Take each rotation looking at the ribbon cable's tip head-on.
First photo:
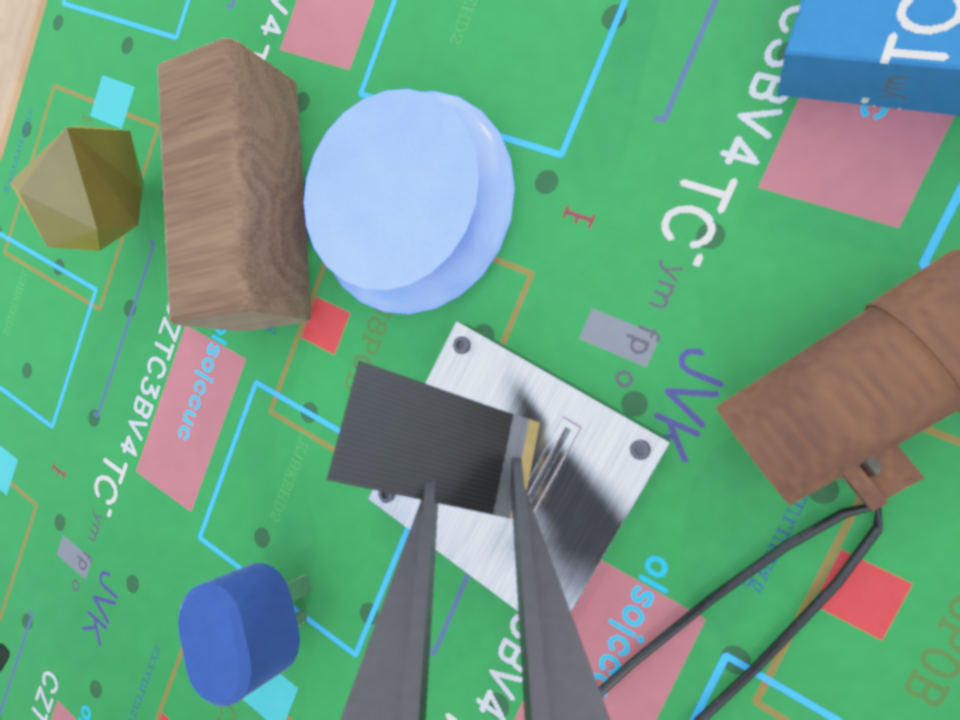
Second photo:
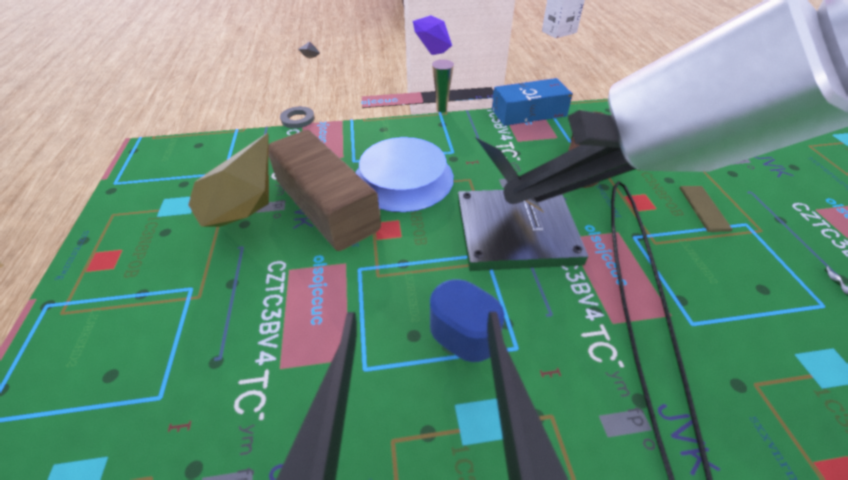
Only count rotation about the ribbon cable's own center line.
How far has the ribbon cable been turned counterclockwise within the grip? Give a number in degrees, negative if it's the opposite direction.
+19
